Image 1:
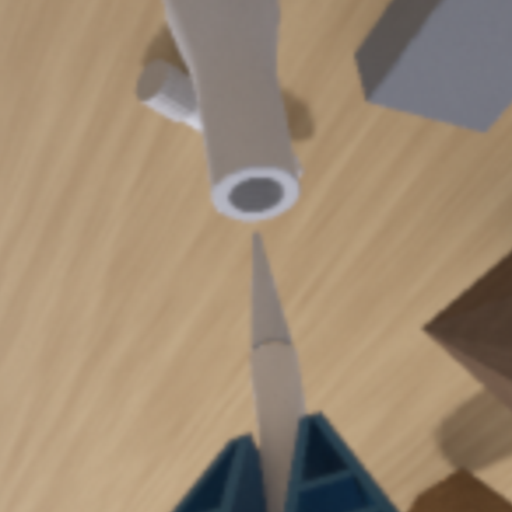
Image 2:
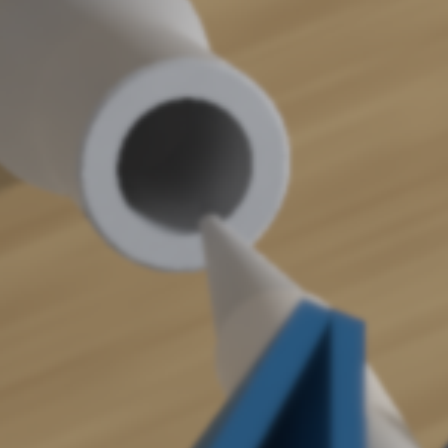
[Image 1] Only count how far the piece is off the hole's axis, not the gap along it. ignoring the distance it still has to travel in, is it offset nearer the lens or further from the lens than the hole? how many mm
nearer the lens, 1.8 mm

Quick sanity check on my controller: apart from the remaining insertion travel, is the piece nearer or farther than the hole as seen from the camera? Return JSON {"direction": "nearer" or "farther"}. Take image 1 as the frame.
{"direction": "nearer"}

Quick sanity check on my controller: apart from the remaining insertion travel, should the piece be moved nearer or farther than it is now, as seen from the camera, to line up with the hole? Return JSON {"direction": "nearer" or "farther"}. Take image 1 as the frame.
{"direction": "farther"}

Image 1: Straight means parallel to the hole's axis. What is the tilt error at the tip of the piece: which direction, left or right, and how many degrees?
Right, 2°

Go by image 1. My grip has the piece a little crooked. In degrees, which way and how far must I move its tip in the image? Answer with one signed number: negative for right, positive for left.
2°

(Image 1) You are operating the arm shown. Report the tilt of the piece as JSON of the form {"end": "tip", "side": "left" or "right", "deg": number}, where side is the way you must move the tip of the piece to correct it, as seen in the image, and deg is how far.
{"end": "tip", "side": "left", "deg": 2}

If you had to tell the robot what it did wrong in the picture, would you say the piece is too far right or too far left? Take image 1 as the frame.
I'd say it's too far left.

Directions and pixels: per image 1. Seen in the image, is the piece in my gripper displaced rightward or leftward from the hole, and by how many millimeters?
Leftward, 1.3 mm

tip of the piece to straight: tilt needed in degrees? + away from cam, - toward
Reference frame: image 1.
-5°
